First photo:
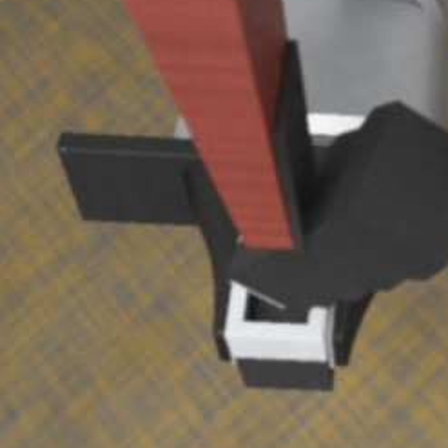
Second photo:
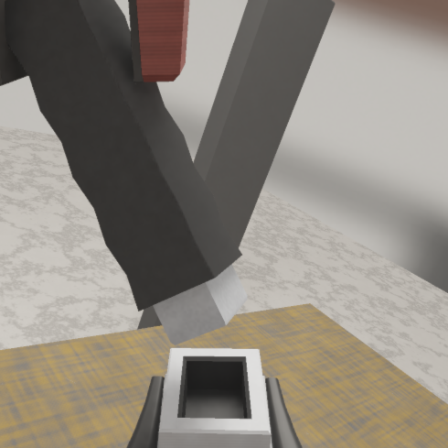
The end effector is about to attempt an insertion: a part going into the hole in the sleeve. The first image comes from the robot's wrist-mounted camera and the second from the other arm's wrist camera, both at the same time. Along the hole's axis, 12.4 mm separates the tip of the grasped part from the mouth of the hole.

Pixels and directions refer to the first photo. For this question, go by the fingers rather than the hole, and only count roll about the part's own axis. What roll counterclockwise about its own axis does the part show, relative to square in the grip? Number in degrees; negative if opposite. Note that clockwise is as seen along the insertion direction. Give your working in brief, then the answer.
Across its leading end, its midline runs from [245, 246] to [295, 272]
Square in the fingers, that would run from [243, 255] to [298, 262]
So it's rolled about 20° clockwise
Answer: -20
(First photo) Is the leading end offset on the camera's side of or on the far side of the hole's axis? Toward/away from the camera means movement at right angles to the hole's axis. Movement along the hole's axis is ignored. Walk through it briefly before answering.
The first photo: leading end at [271, 259], hole at [279, 286]
The second photo: leading end at [212, 321], hole at [214, 384]
Let g be the gap along the axis, d the offset away from the first photo's camera, and s the offset to the right in the first photo
s ≈ -0.3 mm
In the first photo it looks 4.9 mm out along the axis: 0.53 g + 0.85 d = 4.9
In the second photo it looks 10.5 mm out along the axis: 0.75 g - 0.62 d - 0.21 s = 10.5
Solving: g = 12.3 mm, d = -1.9 mm
Answer: Camera's side
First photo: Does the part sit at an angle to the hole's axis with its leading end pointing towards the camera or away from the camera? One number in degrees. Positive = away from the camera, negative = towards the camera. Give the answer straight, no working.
29
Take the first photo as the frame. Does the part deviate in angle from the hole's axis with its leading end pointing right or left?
Left
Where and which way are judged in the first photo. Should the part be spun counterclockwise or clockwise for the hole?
Counterclockwise
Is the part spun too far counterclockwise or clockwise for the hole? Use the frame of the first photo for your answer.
Clockwise
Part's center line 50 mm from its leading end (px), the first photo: [379, 206]
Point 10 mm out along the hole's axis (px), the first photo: [272, 257]
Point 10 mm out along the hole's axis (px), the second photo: [214, 338]
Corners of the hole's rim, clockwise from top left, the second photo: [186, 358], [242, 358], [247, 415], [181, 414]
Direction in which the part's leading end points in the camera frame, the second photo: [0.44, 0.90, -0.01]
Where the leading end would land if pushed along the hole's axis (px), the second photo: [213, 377]
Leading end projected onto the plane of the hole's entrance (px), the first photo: [280, 294]
